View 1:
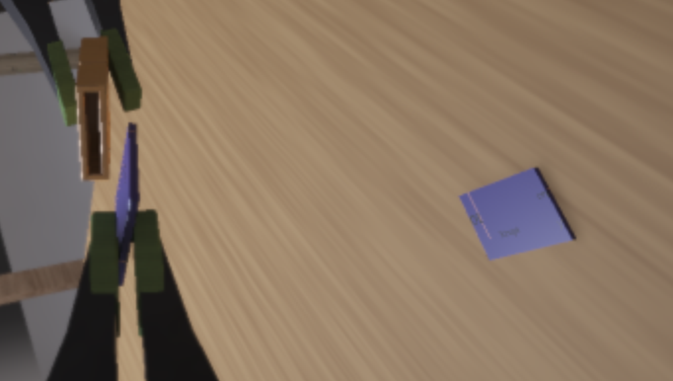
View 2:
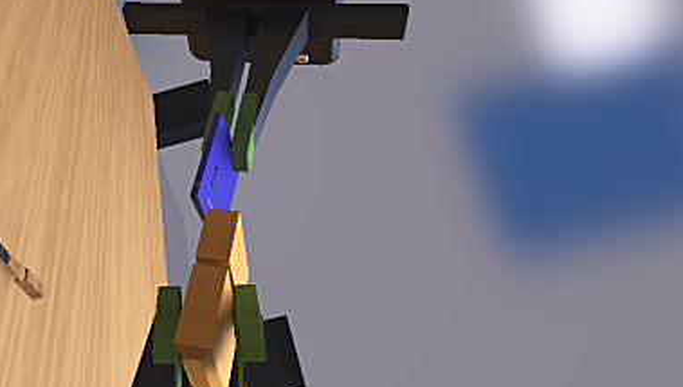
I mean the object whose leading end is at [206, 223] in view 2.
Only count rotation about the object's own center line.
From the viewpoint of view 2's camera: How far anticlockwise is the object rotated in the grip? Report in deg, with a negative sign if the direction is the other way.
10.2
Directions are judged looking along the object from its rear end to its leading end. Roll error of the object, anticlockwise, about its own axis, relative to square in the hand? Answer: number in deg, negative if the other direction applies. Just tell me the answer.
-10.2
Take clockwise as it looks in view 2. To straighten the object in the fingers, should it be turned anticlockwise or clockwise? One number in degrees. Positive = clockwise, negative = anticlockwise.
10.2
